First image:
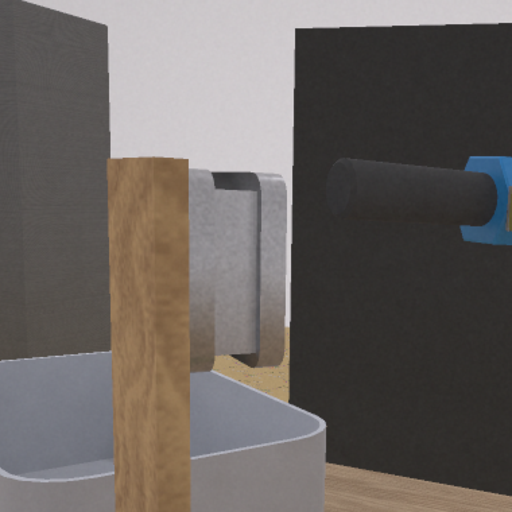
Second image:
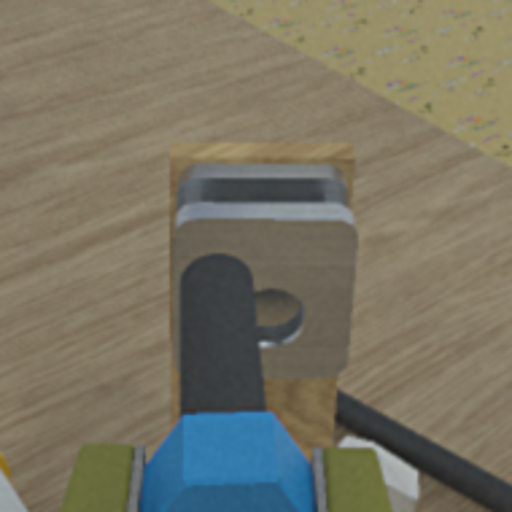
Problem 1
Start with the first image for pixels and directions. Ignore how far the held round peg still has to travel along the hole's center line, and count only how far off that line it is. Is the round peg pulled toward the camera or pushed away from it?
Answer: pulled
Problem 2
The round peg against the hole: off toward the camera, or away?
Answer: toward the camera
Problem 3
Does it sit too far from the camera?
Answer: No.
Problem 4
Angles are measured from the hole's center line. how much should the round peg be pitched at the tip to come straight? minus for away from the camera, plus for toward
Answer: -2°
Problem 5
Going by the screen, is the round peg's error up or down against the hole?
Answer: The error is up on the screen.
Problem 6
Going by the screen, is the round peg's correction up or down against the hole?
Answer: The correction is down on the screen.
